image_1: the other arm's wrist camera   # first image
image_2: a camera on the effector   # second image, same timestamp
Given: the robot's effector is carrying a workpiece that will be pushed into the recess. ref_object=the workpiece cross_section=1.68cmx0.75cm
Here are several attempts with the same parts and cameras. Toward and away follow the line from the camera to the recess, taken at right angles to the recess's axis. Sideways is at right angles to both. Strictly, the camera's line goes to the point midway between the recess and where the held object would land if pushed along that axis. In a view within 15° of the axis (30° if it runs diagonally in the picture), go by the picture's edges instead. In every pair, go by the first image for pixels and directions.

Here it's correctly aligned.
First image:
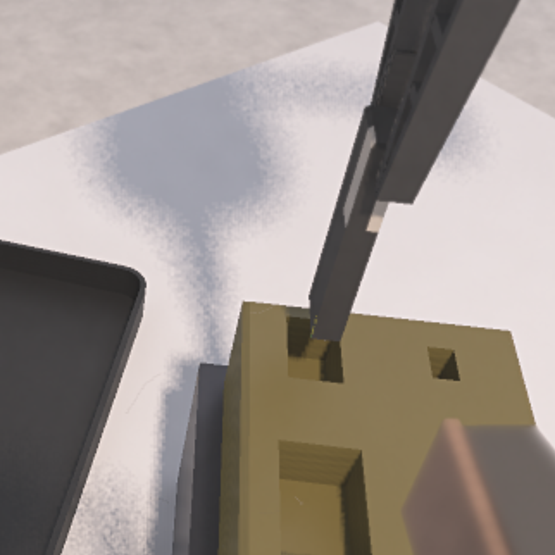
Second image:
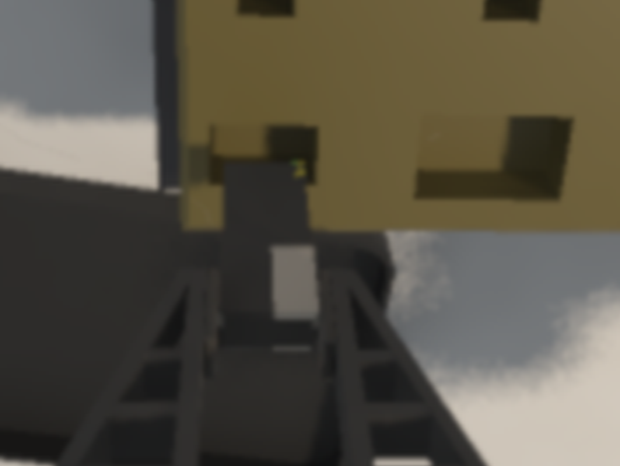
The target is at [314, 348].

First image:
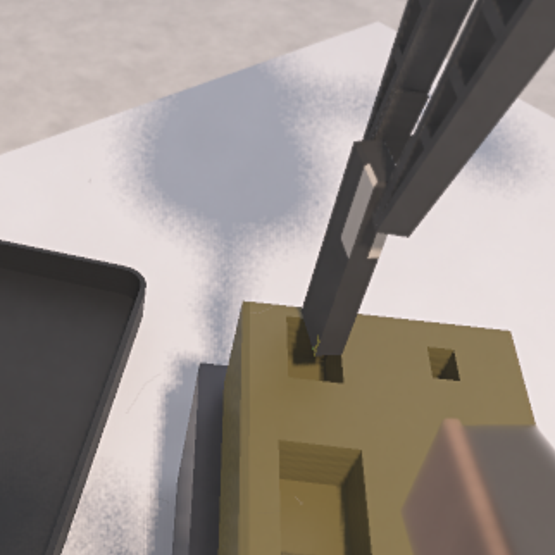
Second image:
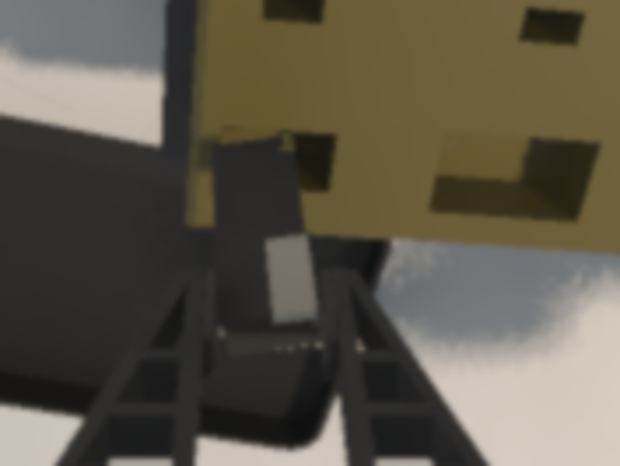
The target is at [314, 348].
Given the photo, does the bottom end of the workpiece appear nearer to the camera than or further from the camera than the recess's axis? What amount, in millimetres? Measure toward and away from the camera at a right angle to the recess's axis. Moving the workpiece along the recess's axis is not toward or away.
5.4 mm further
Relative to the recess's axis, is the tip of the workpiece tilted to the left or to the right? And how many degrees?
1° left
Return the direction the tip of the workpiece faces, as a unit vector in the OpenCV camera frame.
[-0.03, 0.62, 0.78]

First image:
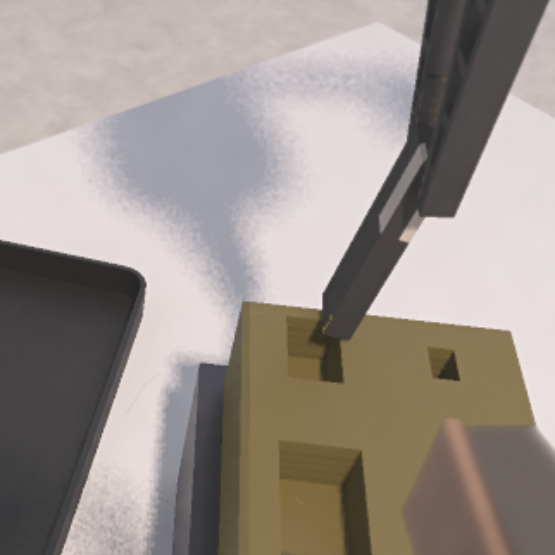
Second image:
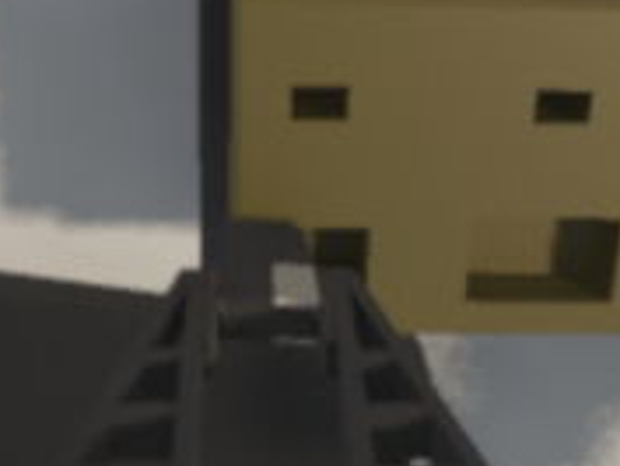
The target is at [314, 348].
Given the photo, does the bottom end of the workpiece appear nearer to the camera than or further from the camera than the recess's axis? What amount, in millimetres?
12.4 mm further
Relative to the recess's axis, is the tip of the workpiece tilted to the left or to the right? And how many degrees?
9° left
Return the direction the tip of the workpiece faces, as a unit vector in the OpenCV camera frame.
[-0.20, 0.64, 0.74]

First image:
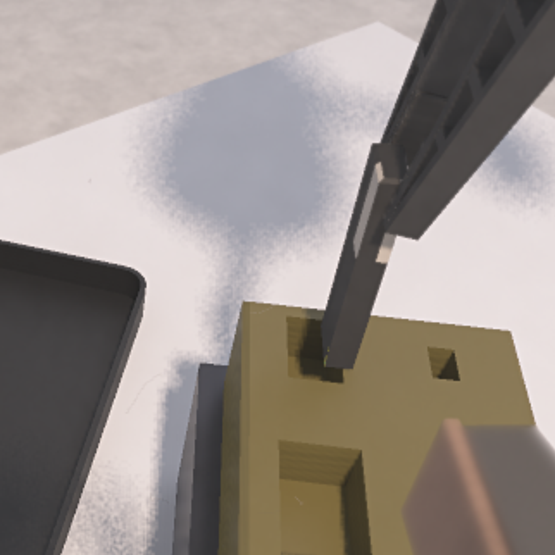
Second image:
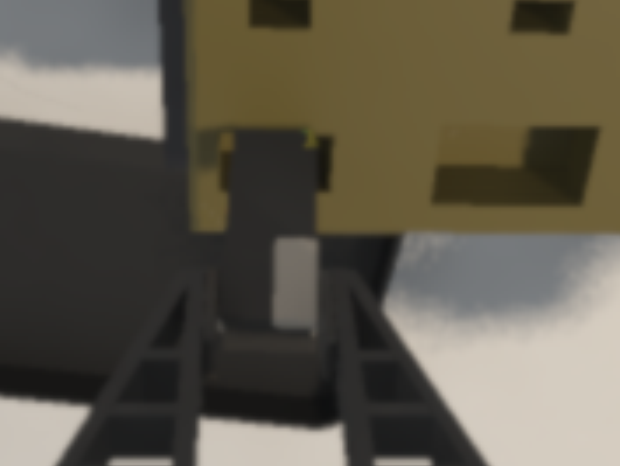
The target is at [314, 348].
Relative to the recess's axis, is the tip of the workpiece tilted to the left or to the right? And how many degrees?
2° right
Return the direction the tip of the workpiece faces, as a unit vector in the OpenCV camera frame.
[-0.02, 0.70, 0.72]
